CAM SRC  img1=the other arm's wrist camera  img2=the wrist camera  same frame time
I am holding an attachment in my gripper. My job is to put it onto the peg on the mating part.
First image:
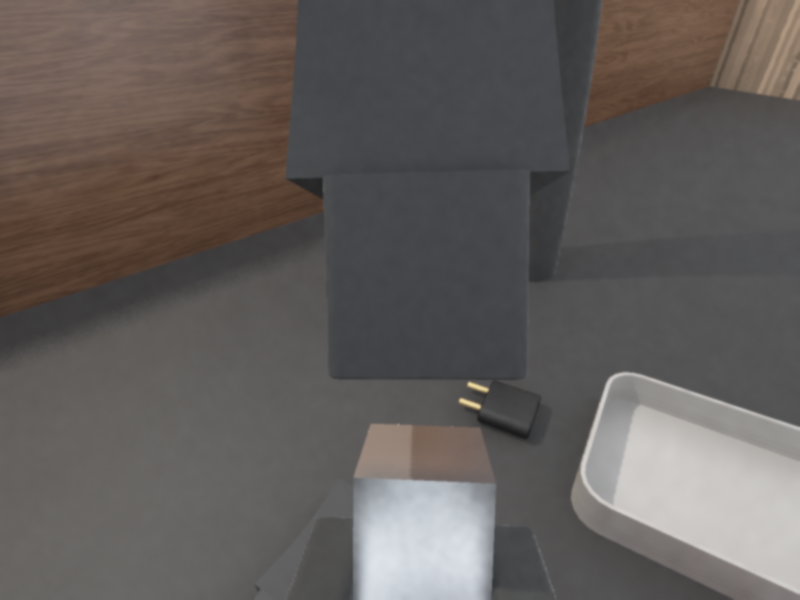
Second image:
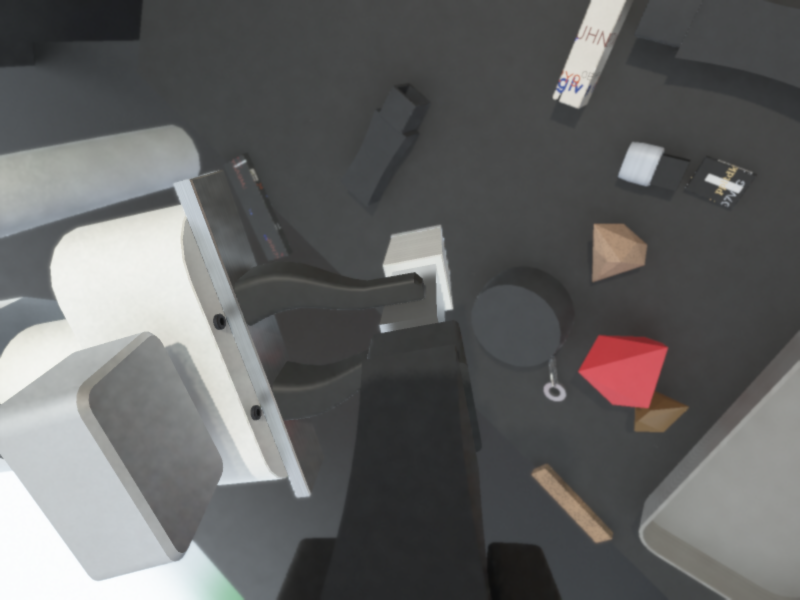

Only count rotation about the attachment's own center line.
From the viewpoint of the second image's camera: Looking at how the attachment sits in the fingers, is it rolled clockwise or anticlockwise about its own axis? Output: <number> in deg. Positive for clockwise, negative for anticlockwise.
-11.4

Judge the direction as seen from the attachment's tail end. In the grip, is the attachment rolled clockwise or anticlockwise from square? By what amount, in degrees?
Anticlockwise, 11.4°

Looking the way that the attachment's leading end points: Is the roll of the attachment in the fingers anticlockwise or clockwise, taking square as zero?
Anticlockwise
